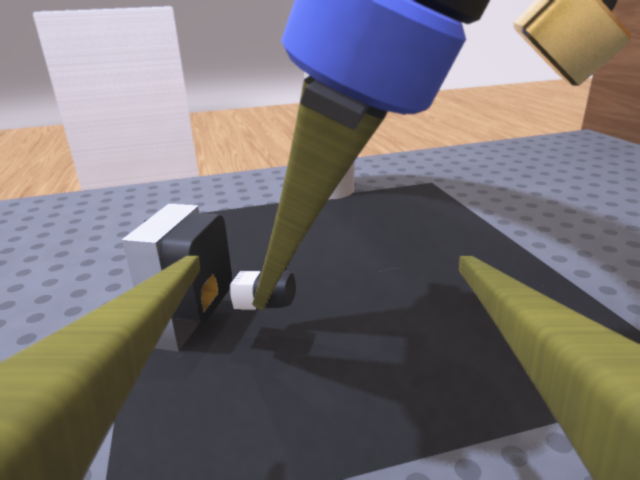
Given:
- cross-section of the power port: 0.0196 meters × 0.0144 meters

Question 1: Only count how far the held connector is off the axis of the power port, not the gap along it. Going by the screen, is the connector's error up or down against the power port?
The error is up on the screen.
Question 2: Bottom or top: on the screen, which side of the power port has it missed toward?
top
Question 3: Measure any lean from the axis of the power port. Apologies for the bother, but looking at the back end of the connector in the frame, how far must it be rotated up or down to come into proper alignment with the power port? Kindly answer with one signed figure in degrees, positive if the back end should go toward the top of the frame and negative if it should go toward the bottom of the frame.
-5°
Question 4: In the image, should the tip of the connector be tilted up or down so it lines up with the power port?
up
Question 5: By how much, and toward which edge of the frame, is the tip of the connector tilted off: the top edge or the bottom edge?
5° toward the bottom edge
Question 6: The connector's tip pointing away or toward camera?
away
